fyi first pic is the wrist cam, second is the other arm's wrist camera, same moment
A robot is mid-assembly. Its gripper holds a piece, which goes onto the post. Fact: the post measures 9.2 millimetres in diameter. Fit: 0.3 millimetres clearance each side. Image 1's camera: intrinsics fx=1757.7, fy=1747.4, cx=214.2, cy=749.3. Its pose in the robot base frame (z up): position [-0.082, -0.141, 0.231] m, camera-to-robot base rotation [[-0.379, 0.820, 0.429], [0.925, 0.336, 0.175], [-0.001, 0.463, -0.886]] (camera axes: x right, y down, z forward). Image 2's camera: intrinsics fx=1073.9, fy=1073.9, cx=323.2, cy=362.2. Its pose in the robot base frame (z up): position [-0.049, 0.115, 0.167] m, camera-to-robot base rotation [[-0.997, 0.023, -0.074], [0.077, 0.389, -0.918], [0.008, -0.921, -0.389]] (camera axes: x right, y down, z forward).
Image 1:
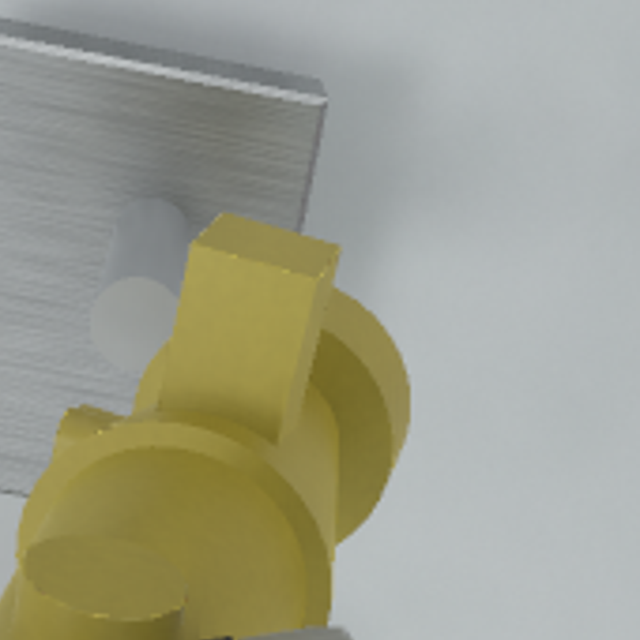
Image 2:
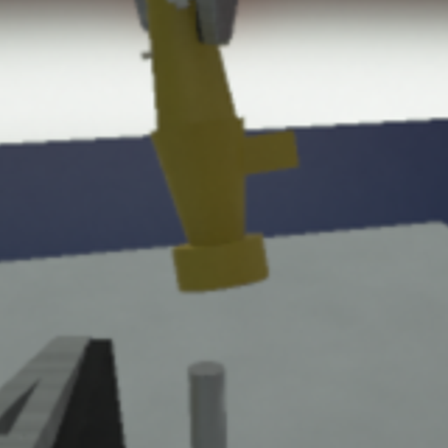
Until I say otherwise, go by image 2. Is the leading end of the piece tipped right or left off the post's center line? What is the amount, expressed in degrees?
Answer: Right, 7.7°

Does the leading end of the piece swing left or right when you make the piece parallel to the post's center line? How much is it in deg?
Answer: Left, 7.7°

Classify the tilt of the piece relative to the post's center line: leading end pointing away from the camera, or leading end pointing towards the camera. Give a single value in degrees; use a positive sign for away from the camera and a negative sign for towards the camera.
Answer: -12.2

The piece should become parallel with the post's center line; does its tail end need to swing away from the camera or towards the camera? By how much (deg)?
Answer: Towards, 12.2°

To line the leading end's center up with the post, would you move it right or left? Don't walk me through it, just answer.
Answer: Left

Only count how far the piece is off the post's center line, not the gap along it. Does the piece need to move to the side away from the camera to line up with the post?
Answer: Yes

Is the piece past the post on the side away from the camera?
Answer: No
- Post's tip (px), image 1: (137, 325)
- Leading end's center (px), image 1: (286, 399)
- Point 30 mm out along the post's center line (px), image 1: (122, 415)
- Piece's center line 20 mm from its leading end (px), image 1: (229, 487)
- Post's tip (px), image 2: (206, 368)
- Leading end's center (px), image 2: (224, 284)
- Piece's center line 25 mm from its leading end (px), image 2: (205, 174)
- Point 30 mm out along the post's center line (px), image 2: (201, 253)
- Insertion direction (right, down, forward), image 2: [-0.01, 0.92, 0.39]
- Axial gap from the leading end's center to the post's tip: 26.3 mm
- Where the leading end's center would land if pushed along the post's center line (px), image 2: (227, 388)
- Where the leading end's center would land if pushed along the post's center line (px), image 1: (276, 322)

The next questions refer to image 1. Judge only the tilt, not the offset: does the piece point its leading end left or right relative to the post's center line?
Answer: Right

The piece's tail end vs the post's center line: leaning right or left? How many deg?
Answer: Left, 14.0°

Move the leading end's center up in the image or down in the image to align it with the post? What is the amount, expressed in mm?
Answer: Down, 0.3 mm
